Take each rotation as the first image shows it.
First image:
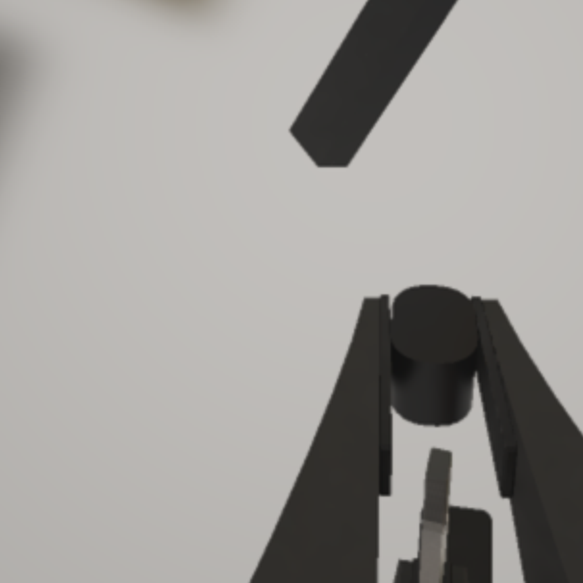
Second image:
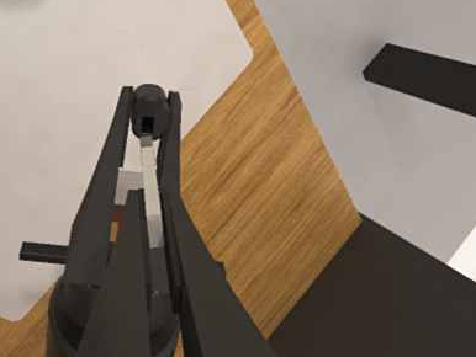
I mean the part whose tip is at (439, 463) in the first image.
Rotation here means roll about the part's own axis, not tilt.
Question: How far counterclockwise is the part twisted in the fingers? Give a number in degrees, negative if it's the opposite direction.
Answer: -7.5
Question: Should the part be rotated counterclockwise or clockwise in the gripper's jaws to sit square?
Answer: counterclockwise
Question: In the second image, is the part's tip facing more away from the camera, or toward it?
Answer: away
